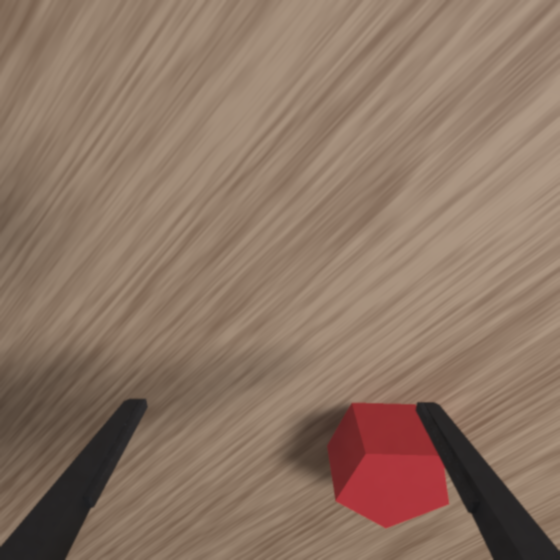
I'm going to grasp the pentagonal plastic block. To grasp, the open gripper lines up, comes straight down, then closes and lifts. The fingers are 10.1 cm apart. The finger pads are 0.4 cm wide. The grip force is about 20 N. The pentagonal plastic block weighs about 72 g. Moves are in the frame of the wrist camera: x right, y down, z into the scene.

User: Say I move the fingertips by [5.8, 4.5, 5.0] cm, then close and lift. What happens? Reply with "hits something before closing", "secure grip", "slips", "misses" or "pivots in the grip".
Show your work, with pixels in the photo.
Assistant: Open fingertips: [295, 449] and [484, 452]
Their height above the table: 2.1 cm
Way in: clear.
The fingers overlap it by 1.2 cm from their tips.
Width at the pads: 4.5 cm
Once gripped, the pads press on it about 20° from head-on.
Weight: about 72 g
Center of mass: [385, 460], 1.3 cm horizontally from the middle of where it's gripped
The pads can hold that.
Answer: secure grip
